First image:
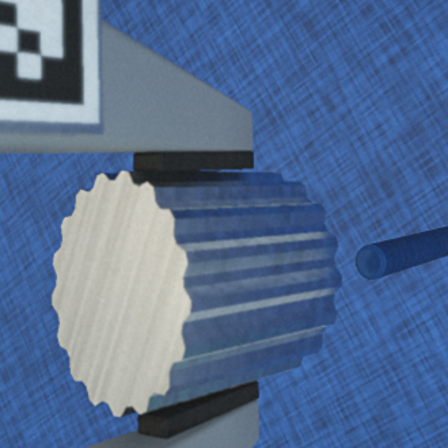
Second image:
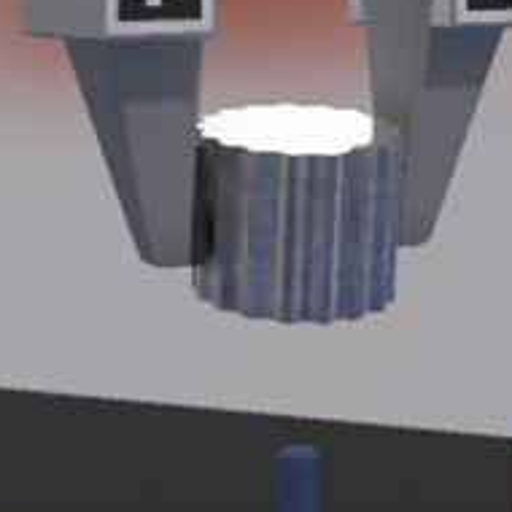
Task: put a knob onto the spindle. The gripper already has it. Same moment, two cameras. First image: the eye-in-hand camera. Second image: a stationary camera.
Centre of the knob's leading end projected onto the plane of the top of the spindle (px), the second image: (297, 454)
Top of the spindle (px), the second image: (297, 448)
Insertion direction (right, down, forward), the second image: [0.04, 1.00, 0.05]
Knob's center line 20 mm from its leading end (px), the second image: (297, 153)
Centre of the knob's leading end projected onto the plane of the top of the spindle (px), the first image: (352, 250)
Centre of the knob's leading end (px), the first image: (268, 270)
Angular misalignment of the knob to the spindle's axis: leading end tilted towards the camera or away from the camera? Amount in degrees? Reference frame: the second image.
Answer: Away, 11°
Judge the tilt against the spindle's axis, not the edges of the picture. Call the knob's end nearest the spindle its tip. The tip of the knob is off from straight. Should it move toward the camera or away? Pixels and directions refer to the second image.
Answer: toward
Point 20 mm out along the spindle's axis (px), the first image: (300, 281)
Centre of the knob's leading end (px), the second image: (292, 291)
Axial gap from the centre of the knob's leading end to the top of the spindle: 23.2 mm
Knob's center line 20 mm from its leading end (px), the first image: (142, 288)
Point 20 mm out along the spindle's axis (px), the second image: (293, 310)
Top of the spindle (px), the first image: (368, 262)
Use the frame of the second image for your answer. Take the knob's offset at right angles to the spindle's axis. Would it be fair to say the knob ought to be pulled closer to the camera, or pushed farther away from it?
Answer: pushed
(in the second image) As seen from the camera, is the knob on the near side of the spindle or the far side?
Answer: near
